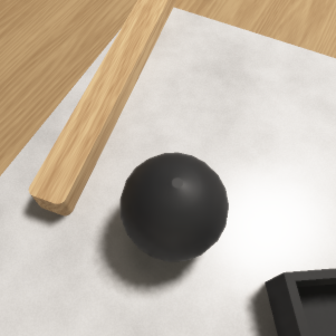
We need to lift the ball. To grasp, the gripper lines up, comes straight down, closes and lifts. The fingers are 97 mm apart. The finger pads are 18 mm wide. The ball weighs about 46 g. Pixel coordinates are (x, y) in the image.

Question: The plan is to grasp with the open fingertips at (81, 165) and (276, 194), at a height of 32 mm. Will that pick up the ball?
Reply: Yes
